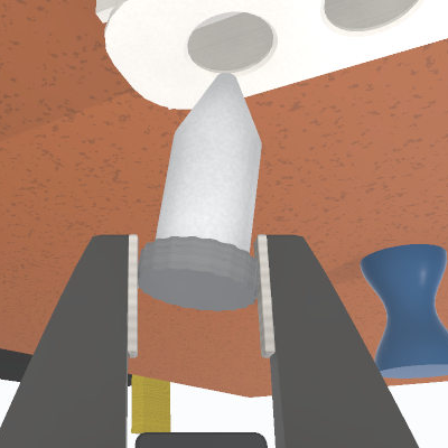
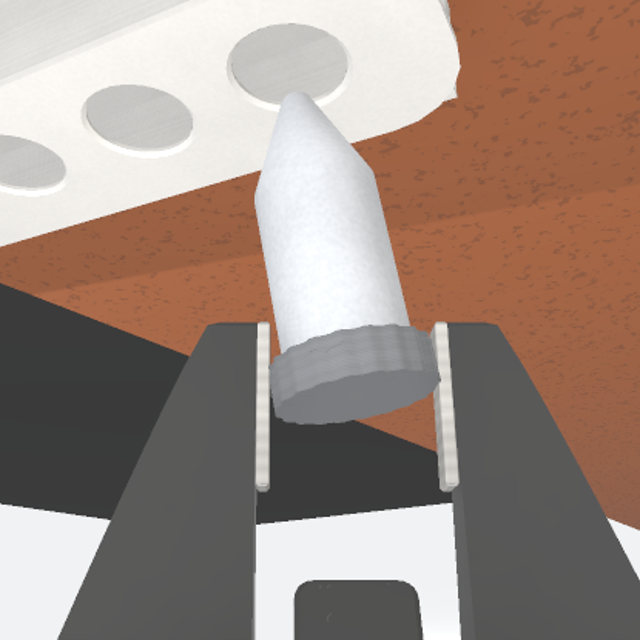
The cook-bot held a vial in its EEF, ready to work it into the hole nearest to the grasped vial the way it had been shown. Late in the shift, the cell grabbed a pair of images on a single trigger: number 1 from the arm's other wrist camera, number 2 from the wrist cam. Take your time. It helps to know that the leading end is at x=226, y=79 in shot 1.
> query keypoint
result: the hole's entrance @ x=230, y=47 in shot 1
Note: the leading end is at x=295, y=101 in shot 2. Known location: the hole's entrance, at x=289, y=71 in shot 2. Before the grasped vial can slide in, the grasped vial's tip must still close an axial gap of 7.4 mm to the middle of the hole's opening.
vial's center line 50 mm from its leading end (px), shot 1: x=195, y=289
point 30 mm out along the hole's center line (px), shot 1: x=237, y=164
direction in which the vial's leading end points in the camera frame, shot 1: [0.17, -0.92, 0.34]
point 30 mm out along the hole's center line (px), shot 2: x=289, y=231
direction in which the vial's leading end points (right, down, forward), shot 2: [-0.17, -0.93, 0.32]
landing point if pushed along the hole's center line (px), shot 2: x=295, y=64
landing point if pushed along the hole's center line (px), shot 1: x=224, y=52

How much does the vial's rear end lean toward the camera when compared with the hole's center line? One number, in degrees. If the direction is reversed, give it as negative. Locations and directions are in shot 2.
-1

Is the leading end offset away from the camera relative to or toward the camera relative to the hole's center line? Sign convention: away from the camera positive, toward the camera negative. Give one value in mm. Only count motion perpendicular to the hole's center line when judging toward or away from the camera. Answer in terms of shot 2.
-2

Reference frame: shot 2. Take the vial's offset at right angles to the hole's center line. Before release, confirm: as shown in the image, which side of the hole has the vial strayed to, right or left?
Right

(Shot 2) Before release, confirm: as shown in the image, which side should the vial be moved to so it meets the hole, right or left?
Left

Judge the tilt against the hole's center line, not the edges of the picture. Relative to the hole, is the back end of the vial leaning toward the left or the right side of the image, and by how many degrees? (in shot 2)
Toward the right side, 10 degrees
